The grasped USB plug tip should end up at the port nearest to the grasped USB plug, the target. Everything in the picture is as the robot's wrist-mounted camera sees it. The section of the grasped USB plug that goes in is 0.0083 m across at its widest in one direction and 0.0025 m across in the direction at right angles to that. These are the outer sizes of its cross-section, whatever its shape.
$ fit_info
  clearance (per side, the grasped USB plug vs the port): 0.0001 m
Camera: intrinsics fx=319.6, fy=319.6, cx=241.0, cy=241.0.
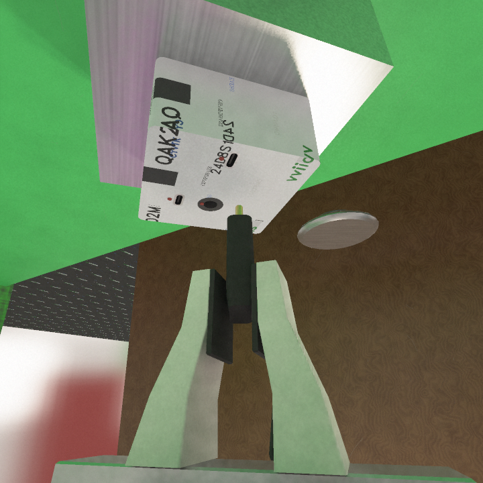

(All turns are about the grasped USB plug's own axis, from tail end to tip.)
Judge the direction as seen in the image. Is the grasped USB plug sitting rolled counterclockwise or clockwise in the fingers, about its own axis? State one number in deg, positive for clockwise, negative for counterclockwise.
18

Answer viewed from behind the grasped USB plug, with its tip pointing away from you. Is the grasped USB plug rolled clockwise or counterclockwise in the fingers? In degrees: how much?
Clockwise, 18°

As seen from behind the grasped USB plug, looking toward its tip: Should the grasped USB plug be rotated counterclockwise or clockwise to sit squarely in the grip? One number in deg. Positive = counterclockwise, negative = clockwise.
18

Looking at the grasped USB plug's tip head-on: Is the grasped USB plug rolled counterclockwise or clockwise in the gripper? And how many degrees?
Counterclockwise, 18°
